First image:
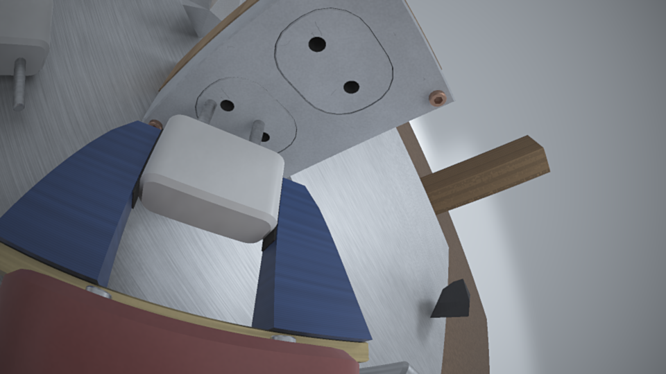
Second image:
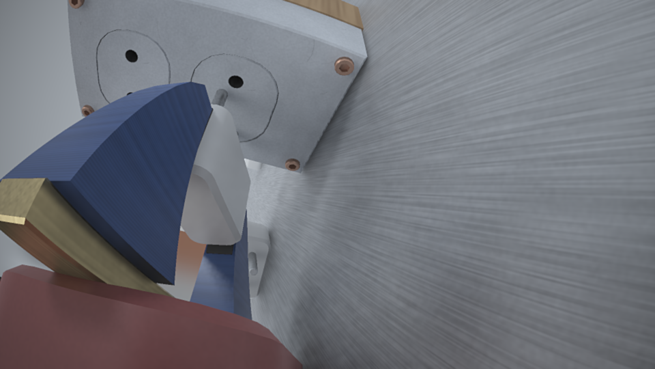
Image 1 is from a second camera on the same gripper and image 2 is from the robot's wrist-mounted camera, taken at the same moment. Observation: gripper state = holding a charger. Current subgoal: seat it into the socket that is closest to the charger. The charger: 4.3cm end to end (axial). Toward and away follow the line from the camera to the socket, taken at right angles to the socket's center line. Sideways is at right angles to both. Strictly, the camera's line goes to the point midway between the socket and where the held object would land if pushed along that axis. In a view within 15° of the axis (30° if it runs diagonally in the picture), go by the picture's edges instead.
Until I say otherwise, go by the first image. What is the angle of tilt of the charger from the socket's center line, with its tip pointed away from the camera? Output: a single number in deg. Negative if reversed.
0

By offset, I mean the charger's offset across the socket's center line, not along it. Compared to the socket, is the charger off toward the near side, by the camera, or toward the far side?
Toward the near side, 2.6 mm.

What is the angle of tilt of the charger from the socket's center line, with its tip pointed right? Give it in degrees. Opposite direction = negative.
0

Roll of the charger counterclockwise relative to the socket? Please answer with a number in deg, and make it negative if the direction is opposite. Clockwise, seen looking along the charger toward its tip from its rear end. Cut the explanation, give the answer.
23

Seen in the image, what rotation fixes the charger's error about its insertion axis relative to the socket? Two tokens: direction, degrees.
clockwise 23

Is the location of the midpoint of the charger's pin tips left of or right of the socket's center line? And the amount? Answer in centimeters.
Left, 0.45 cm

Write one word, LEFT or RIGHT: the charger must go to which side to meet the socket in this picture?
RIGHT

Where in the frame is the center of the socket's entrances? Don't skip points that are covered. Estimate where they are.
(245, 121)

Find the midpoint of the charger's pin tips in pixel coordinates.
(235, 113)

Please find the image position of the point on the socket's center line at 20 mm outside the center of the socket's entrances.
(234, 162)

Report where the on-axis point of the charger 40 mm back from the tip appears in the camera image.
(206, 206)

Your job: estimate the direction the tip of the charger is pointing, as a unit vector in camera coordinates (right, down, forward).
[0.00, -0.79, 0.61]

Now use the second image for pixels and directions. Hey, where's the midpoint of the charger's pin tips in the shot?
(228, 113)

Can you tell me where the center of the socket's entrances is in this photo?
(230, 102)

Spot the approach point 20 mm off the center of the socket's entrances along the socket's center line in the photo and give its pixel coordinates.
(216, 142)

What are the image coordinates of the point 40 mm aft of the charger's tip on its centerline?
(199, 204)

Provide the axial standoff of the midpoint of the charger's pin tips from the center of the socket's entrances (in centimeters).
0.01 cm

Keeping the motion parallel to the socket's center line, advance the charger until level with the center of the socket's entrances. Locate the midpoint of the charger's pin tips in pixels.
(228, 113)

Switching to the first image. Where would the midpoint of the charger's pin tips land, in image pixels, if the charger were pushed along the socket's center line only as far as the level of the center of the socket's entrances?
(235, 113)
